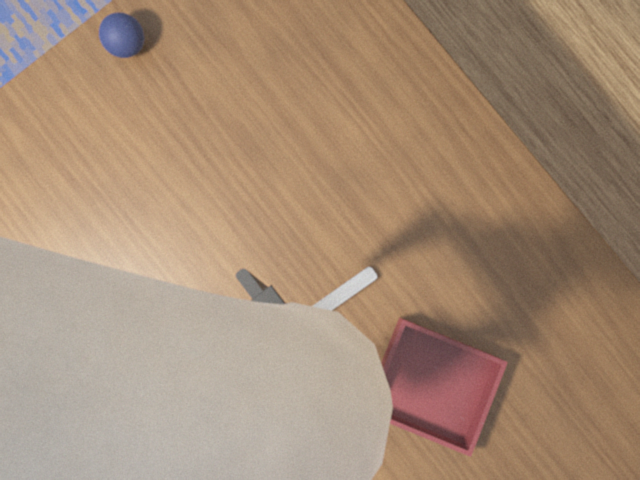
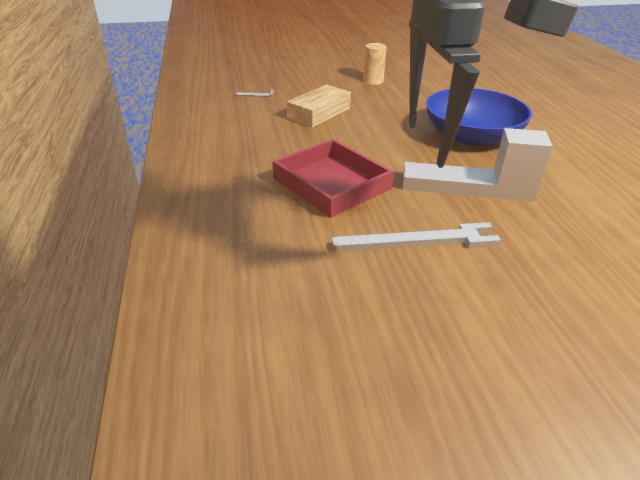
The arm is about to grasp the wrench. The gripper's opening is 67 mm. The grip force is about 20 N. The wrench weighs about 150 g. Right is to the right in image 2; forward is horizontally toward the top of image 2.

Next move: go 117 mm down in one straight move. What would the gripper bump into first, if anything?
The table
